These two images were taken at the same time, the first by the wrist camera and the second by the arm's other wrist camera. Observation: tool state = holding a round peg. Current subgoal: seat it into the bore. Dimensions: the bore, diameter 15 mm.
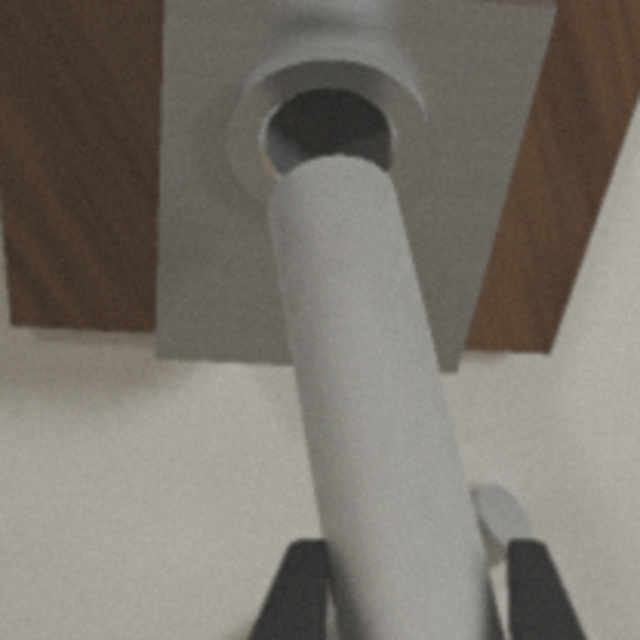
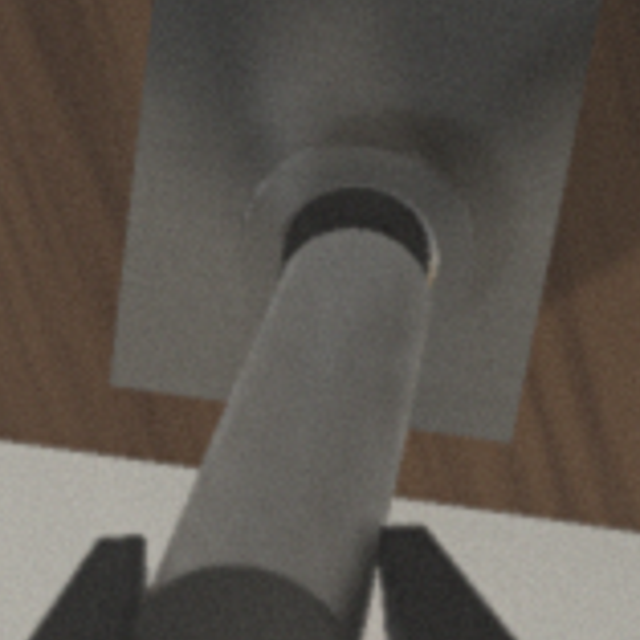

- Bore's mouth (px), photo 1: x=328, y=144
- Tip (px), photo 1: x=332, y=205
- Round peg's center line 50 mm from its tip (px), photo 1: x=410, y=584
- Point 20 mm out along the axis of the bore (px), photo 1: x=335, y=264
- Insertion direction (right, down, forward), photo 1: [-0.08, -0.78, 0.62]
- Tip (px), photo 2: x=354, y=301
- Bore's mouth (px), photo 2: x=356, y=259
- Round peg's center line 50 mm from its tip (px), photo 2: x=272, y=565
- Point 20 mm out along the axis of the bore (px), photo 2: x=353, y=343
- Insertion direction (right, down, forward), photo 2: [0.04, -0.37, 0.93]
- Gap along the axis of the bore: 10.6 mm
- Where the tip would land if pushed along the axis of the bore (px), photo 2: x=356, y=259
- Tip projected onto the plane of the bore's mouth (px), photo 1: x=328, y=144
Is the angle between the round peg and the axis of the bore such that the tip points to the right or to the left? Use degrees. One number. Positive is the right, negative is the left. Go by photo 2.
6
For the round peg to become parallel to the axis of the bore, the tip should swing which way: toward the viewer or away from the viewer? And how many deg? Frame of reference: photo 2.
Toward, 2°
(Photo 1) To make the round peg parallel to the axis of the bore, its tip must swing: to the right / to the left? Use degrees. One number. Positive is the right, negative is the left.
6
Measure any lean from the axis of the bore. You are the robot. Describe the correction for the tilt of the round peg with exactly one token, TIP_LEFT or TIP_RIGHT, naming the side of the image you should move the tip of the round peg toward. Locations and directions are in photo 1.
TIP_RIGHT
